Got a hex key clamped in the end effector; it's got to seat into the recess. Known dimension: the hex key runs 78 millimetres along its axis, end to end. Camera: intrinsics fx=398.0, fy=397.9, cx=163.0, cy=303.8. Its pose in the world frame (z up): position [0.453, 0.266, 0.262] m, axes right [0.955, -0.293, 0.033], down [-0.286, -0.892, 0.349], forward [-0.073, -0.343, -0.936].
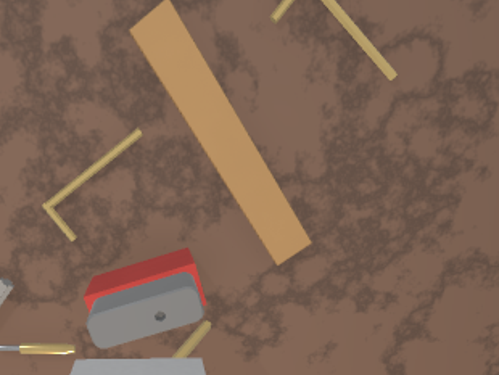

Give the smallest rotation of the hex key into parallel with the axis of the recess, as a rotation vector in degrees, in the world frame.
[2, 31, 0]
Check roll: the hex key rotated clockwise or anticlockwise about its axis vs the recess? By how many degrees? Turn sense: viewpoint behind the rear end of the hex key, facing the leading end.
Can't tell exactly from this view: probably between 36° clockwise and 5° anticlockwise. I'd look again from closer, or from another side.
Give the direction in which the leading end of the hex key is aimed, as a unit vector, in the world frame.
[0.52, -0.03, -0.85]
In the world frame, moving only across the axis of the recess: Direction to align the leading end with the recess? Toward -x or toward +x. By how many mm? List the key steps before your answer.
Move to the right ≈ -23.1 mm, along [1.00, -0.09, 0.00]
Move further from the camera ≈ -5.8 mm, along [-0.09, -1.00, 0.00]
x: -23.1 × 1.0 + -5.8 × -0.09 = -22.6 mm
Answer: -x, 22.6 mm
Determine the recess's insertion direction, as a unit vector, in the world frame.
[0.00, 0.00, -1.00]
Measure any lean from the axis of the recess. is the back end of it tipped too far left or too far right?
left
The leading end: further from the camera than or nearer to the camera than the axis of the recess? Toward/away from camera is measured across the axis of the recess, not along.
Further
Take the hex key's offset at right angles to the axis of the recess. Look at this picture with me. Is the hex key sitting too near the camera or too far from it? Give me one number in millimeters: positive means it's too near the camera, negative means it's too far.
-5.8 mm
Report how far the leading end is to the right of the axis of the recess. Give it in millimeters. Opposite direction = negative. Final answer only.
+23.1
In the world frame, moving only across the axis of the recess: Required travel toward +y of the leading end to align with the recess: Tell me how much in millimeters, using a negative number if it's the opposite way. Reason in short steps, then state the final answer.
Move to the right ≈ -23.1 mm, along [1.00, -0.09, 0.00]
Move further from the camera ≈ -5.8 mm, along [-0.09, -1.00, 0.00]
y: -23.1 × -0.09 + -5.8 × -1.0 = 7.9 mm
Answer: +7.9
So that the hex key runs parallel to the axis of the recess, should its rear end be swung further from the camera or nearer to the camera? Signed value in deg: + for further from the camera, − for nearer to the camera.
-1
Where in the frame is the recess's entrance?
[160, 316]
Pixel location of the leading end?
[207, 324]
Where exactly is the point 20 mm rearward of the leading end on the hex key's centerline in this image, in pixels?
[190, 343]
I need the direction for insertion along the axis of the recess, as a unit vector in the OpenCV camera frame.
[-0.03, -0.35, 0.94]
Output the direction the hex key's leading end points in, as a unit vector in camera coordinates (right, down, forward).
[0.48, -0.42, 0.77]
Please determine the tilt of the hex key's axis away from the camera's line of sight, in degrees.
37°
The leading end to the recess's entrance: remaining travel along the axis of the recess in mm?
9.0 mm
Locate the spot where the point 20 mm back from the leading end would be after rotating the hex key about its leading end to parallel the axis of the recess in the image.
[213, 341]
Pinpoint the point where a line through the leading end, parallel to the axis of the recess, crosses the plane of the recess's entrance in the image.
[205, 317]
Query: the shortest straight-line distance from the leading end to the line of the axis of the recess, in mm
23.8 mm
